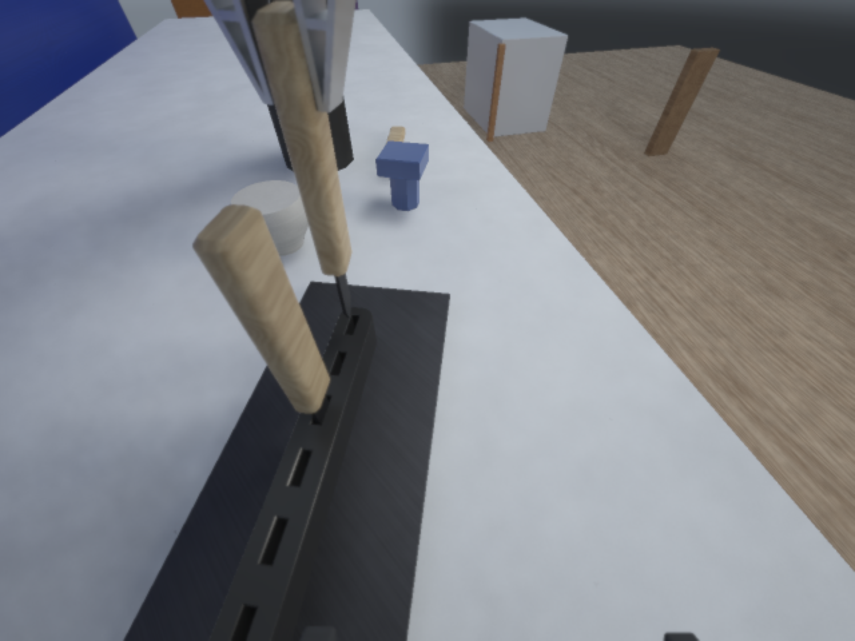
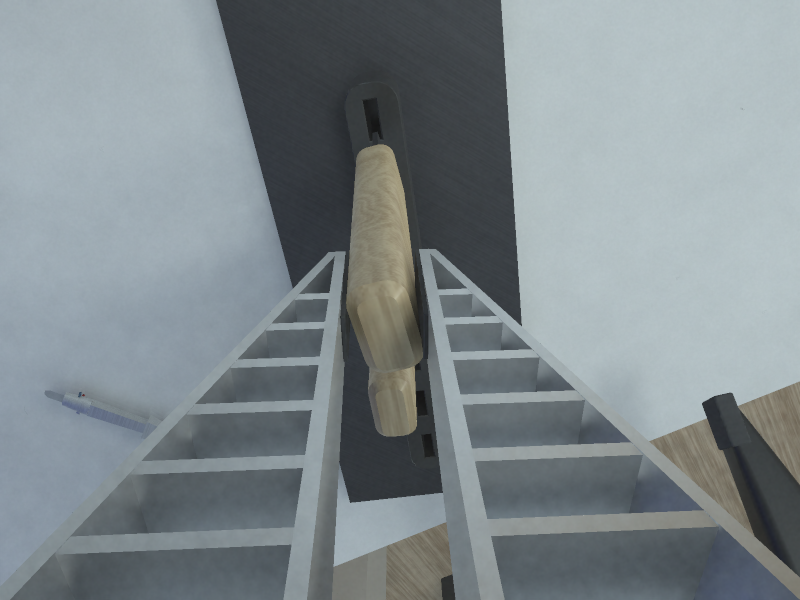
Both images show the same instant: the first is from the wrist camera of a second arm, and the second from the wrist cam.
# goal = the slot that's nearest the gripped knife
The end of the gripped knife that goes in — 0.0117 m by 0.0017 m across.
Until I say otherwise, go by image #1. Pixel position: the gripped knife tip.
(349, 314)

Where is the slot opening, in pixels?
(352, 324)

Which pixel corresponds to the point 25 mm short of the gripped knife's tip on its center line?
(341, 280)

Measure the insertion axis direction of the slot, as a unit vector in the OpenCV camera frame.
[0.01, 0.66, 0.75]

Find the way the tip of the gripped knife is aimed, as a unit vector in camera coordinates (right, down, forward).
[-0.03, 0.64, 0.77]

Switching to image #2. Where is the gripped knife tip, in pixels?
(379, 142)

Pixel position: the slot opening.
(372, 120)

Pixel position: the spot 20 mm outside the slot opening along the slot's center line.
(370, 135)

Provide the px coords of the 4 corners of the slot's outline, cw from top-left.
(362, 101), (375, 99), (382, 139), (369, 141)

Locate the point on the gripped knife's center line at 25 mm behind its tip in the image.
(380, 165)

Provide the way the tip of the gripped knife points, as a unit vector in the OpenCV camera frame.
[-0.04, -0.50, 0.86]

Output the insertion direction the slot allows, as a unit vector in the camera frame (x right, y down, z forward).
[0.00, -0.49, 0.87]

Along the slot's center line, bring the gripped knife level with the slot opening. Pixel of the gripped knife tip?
(380, 132)

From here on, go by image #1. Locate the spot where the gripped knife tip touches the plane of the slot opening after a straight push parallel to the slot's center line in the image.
(353, 330)

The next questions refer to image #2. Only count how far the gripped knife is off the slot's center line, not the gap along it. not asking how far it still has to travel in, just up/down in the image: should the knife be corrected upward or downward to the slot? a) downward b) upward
b

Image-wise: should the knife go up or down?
Up

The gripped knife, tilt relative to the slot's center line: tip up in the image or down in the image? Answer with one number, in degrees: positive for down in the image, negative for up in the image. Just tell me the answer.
-1

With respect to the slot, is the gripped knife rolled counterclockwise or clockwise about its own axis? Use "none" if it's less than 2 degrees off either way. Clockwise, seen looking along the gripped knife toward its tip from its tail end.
counterclockwise

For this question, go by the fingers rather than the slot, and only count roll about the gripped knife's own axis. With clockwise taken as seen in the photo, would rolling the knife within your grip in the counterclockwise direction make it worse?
Yes

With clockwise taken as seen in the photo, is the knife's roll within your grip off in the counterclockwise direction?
Yes

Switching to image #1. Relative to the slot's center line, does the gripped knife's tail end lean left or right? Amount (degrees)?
1 degree right
